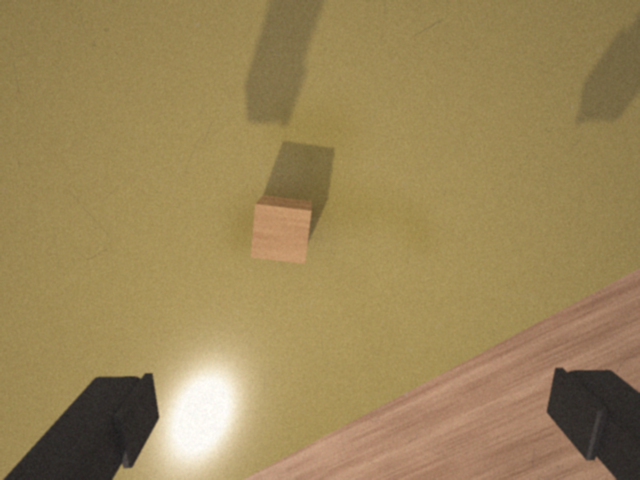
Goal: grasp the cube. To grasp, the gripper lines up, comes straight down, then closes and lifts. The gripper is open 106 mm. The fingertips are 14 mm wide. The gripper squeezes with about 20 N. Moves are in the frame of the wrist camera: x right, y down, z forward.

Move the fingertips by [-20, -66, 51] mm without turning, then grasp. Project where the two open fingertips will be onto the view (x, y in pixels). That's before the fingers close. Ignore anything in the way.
[164, 181] and [423, 179]

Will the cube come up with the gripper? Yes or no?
No
